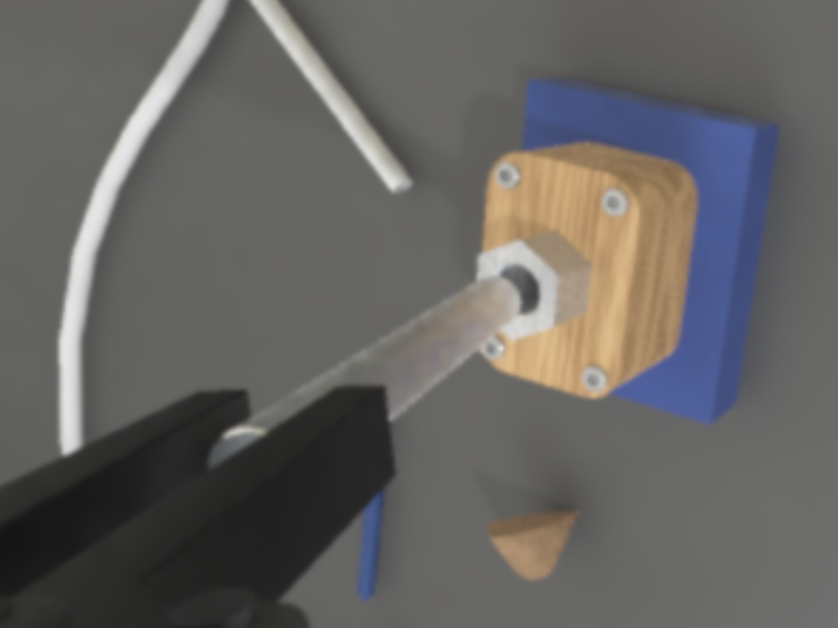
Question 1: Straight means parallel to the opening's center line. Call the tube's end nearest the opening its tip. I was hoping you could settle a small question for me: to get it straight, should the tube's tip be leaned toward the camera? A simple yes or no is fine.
Yes

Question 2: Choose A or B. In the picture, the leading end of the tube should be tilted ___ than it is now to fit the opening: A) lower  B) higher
A

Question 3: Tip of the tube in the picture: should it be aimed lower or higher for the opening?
lower

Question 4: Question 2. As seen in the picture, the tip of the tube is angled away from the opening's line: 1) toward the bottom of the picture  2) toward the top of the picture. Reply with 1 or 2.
2

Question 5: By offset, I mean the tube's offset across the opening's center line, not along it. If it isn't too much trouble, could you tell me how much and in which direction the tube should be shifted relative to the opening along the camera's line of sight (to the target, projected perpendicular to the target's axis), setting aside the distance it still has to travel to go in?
1.7 mm away from the camera

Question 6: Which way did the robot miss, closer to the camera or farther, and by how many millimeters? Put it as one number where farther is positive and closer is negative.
-1.7 mm
